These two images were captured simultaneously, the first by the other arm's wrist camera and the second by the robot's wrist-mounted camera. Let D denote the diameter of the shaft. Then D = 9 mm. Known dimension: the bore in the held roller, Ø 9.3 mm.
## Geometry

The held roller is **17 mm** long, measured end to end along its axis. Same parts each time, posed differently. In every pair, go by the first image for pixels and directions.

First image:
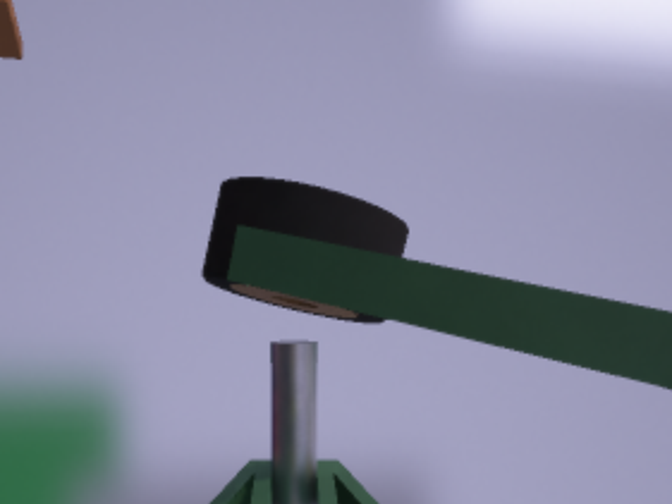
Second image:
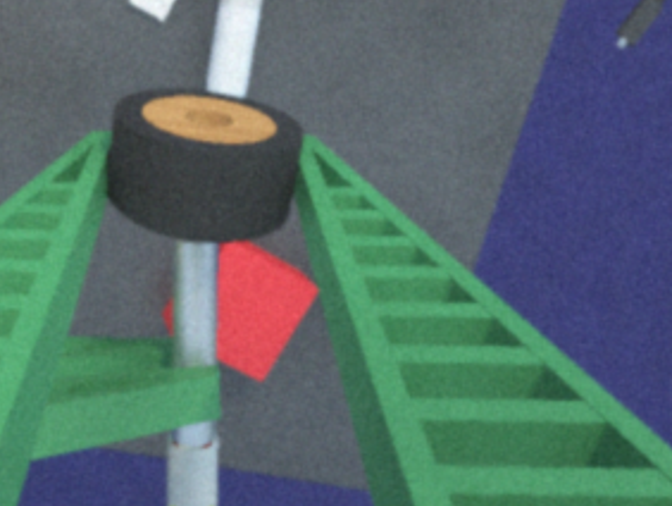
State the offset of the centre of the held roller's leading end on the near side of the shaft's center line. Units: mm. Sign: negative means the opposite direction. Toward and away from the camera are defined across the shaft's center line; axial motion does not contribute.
-0.1
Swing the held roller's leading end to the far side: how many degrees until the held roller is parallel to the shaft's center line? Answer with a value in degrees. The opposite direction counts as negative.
7
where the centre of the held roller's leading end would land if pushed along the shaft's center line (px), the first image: (294, 342)

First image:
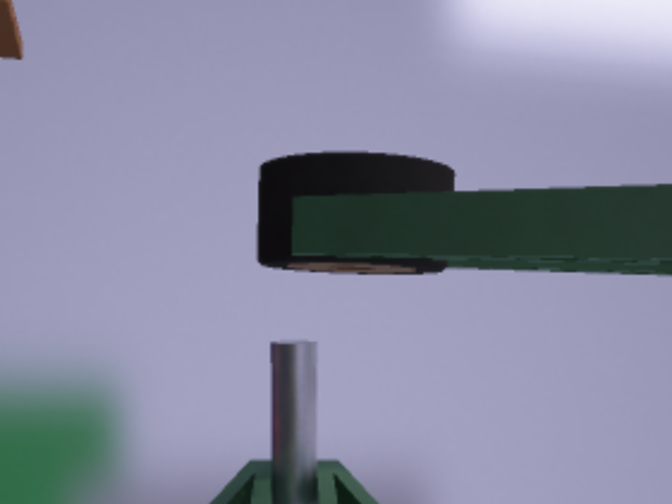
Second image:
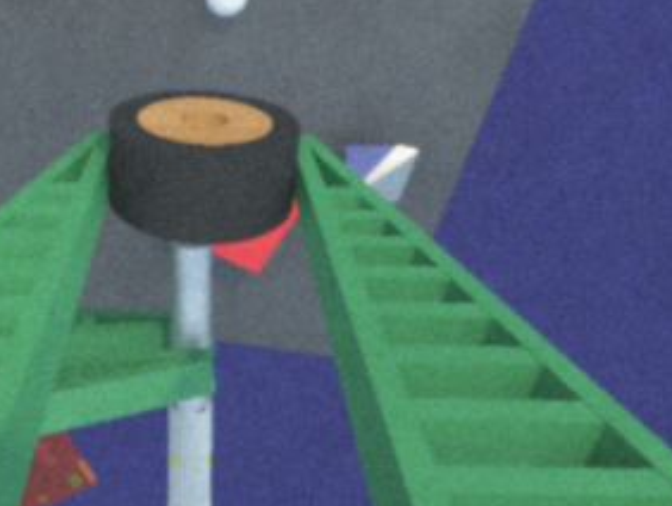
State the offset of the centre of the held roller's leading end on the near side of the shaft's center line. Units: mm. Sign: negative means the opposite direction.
-2.0
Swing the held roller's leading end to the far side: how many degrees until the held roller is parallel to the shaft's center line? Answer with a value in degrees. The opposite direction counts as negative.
2
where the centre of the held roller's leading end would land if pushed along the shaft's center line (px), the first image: (350, 341)

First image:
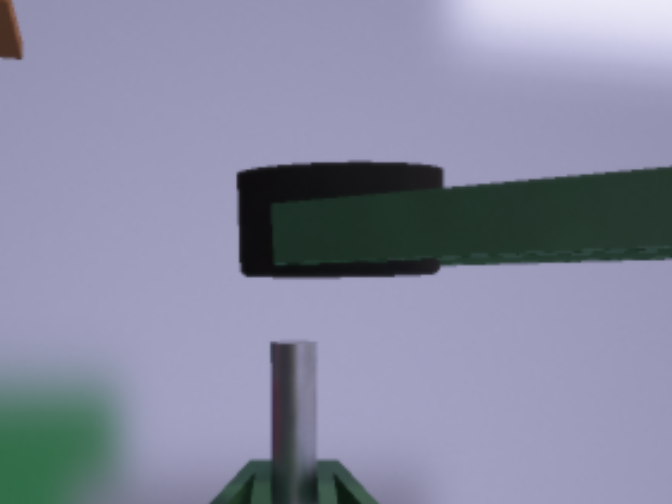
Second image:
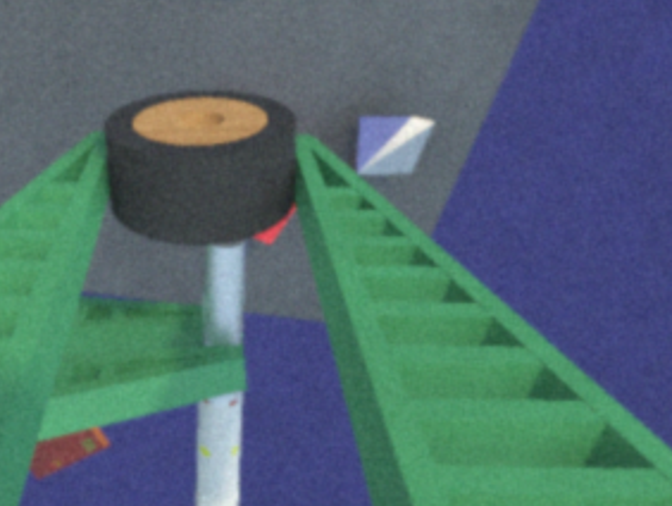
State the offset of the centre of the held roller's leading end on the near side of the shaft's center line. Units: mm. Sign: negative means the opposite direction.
4.7
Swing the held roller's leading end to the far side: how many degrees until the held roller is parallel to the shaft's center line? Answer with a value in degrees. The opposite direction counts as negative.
-3
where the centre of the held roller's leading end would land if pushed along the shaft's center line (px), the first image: (338, 343)
